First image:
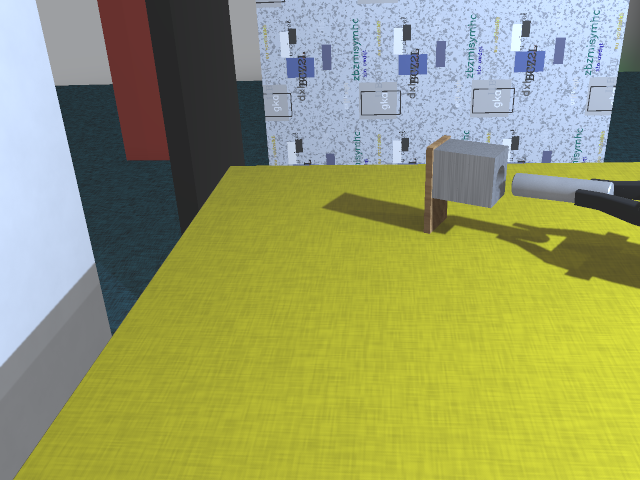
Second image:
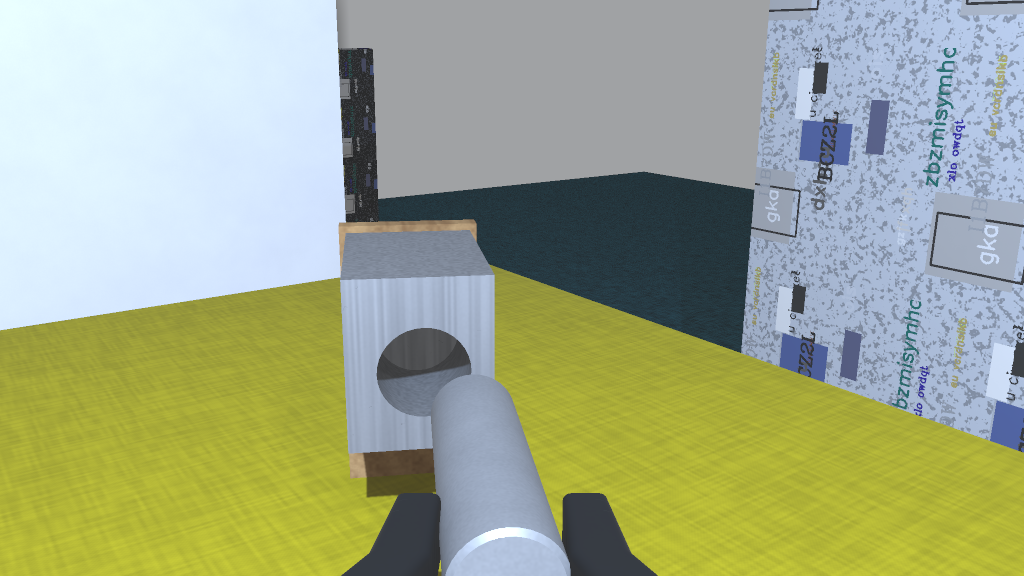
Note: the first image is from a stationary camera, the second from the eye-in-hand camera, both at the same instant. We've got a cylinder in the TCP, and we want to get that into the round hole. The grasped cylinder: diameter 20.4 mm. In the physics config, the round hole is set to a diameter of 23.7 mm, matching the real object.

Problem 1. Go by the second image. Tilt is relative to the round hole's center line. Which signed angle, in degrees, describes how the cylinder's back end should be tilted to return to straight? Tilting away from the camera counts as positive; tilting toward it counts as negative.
+4°

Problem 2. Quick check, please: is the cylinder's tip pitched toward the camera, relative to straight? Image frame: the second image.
No

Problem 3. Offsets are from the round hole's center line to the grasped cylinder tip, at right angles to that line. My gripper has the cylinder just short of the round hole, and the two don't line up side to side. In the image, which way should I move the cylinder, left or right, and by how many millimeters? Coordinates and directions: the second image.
Left, 9.3 mm

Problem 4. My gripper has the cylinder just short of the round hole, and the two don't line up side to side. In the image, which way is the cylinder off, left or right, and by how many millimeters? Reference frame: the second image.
Right, 9.3 mm

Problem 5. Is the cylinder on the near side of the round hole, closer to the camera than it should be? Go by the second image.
No

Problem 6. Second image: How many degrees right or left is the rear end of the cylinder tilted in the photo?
2° left.

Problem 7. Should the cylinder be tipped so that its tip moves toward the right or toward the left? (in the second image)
Its tip should move toward the left.

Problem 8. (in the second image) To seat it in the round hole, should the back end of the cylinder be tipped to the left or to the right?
right
